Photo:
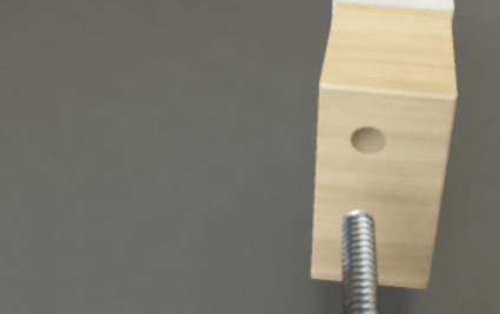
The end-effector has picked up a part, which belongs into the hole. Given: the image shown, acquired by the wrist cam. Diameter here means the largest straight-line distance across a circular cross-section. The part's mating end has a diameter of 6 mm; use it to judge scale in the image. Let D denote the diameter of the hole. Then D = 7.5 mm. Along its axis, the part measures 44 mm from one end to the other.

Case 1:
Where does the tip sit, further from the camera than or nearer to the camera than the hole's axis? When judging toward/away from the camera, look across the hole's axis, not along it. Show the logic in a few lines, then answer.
Tip at (358, 220), hole at (368, 140)
Gap along the axis ≈ 22.9 mm
Pushed straight in, it lands at (366, 136)
Its miss has a component of 4.0 px nearer to the camera
Scale that way ≈ 3.68 px/mm
Offset = 4.0 / 3.68 = 1.1 mm
Final answer: nearer
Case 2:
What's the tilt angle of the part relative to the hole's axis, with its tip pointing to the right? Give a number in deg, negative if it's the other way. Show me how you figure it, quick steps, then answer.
Tip at (358, 220)
10 mm back along its center line: (359, 266)
If it were straight, that would be at (353, 266)
The difference has a component of 5.6 px to the right
At about 5.88 px/mm, that's 5.6 / 5.88 = 1.0 mm
Its tail end leans asin(1.0 / 10) = 6° that way, so its tip points to the left
Final answer: -6
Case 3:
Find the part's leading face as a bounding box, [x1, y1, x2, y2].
[342, 209, 373, 232]
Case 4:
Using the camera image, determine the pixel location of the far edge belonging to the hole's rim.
(366, 154)
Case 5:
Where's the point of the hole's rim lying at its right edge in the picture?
(385, 142)
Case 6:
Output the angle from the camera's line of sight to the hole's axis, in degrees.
41
